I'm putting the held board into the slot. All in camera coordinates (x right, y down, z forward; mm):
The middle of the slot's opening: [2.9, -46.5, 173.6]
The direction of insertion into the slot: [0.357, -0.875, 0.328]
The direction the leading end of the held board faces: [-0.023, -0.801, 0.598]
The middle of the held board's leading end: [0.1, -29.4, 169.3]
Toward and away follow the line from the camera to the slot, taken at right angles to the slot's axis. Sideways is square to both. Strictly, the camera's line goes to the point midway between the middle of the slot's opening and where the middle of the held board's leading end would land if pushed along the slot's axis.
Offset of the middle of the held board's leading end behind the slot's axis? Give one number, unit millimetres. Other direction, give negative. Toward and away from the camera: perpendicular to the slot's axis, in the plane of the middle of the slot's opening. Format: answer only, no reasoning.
1.2

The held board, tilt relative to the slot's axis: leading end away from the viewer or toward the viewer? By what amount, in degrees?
Away, 21.6°

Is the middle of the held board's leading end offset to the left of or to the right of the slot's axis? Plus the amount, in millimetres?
Right, 4.0 mm

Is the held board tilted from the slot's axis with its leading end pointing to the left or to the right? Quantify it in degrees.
Left, 17.2°
